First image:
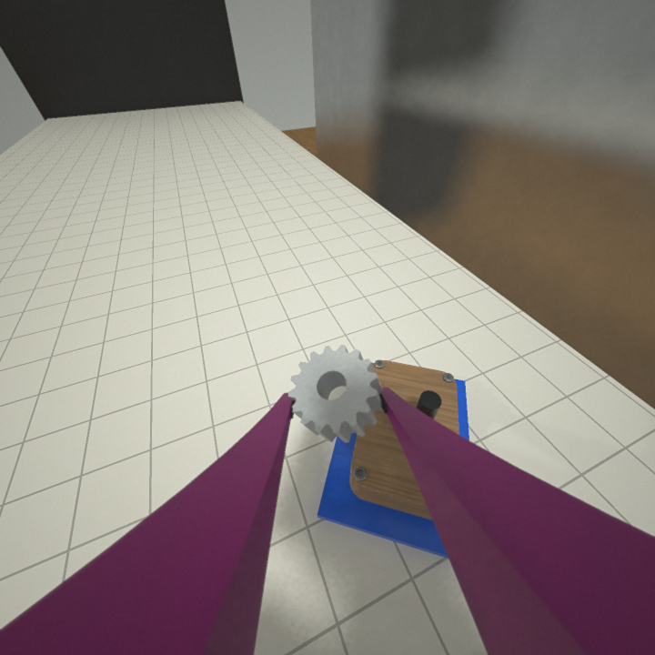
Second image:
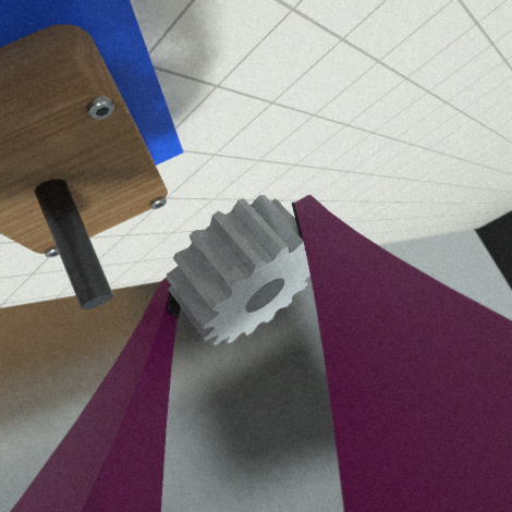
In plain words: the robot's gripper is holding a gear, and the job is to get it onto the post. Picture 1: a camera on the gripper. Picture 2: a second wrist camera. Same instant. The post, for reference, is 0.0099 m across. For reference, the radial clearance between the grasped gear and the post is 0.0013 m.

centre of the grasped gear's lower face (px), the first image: [341, 399]
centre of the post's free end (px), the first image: [430, 399]
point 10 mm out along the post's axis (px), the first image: [436, 387]
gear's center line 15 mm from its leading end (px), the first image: [332, 386]
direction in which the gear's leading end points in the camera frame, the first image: [0.28, 0.54, 0.79]
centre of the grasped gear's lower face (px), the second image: [226, 249]
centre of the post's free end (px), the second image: [97, 301]
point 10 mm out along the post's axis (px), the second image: [110, 333]
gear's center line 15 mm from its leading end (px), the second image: [260, 290]
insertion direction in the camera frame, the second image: [-0.43, -0.88, 0.22]
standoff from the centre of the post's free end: 0.59 cm
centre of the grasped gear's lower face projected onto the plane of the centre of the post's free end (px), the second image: [217, 230]
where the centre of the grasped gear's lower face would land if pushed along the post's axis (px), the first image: [341, 405]
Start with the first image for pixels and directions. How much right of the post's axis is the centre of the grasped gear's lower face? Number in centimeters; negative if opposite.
-3.85
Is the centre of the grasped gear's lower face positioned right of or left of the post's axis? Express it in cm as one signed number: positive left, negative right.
3.85
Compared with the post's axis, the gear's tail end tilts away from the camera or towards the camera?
towards
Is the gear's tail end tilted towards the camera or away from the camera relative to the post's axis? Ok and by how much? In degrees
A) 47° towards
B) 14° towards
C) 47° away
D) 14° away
B
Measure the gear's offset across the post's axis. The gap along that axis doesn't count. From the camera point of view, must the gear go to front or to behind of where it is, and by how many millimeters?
To behind, 16.8 mm
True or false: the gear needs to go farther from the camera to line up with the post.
True
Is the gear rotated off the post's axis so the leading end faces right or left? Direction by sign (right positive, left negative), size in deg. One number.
11
